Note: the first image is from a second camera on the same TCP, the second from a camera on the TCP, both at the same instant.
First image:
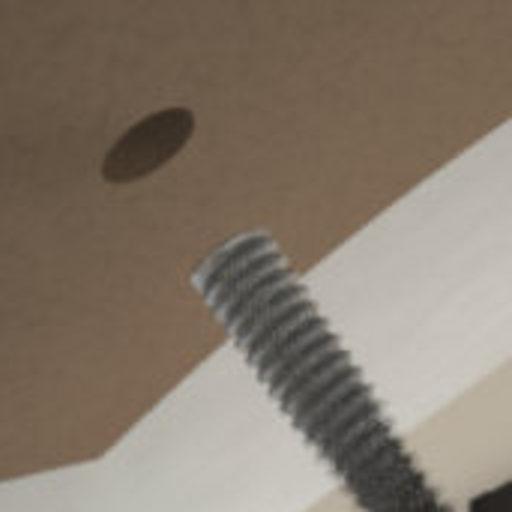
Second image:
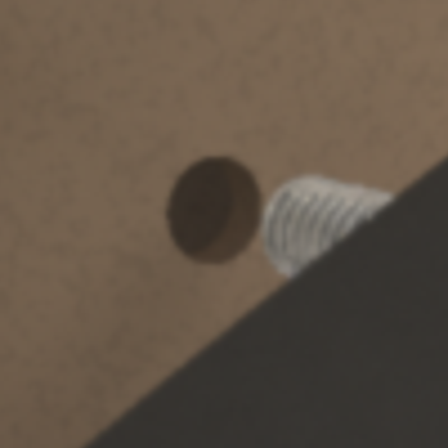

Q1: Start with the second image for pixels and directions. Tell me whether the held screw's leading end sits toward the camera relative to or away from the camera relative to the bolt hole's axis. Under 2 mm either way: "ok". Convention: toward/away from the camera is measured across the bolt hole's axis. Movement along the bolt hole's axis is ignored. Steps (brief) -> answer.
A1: The second image: tip at (301, 225), bolt hole at (215, 210)
The first image: tip at (227, 254), bolt hole at (149, 146)
Let g be the gap along the axis, d the offset away from the second image's camera, and s the offset downward in the second image
s ≈ -0.6 mm
In the second image it looks 6.8 mm out along the axis: 0.47 g + 0.88 d = 6.8
In the first image it looks 11.5 mm out along the axis: 0.87 g + 0.41 d - 0.25 s = 11.5
Solving: g = 12.6 mm, d = 1.0 mm
Answer: ok
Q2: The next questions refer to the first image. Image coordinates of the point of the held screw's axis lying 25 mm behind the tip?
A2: (395, 497)
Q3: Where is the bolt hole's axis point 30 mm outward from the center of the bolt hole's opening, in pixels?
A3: (350, 416)
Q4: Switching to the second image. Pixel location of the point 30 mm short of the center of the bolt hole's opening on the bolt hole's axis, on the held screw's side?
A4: (420, 264)
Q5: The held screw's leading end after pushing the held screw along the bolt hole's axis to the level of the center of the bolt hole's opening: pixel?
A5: (228, 207)
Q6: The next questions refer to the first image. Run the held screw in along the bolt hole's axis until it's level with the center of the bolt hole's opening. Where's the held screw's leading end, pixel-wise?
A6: (152, 152)
